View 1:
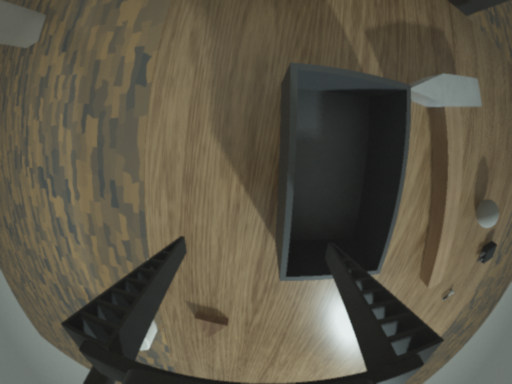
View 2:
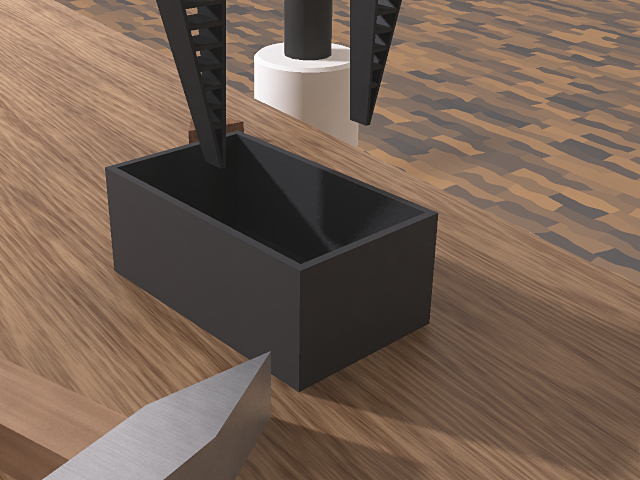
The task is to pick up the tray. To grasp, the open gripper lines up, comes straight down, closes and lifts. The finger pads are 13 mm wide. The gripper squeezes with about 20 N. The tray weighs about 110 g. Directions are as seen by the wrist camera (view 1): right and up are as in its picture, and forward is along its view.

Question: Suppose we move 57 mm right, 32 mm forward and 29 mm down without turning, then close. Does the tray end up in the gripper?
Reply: No

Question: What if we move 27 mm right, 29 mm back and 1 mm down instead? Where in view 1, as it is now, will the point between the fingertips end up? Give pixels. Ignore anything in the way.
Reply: (305, 264)

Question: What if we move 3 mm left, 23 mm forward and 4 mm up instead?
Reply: (251, 236)

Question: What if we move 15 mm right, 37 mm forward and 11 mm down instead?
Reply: (273, 249)

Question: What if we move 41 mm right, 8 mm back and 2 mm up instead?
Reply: (318, 248)

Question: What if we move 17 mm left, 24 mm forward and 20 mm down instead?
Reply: (235, 265)

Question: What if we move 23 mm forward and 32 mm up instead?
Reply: (256, 199)

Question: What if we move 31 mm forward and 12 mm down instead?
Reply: (256, 253)
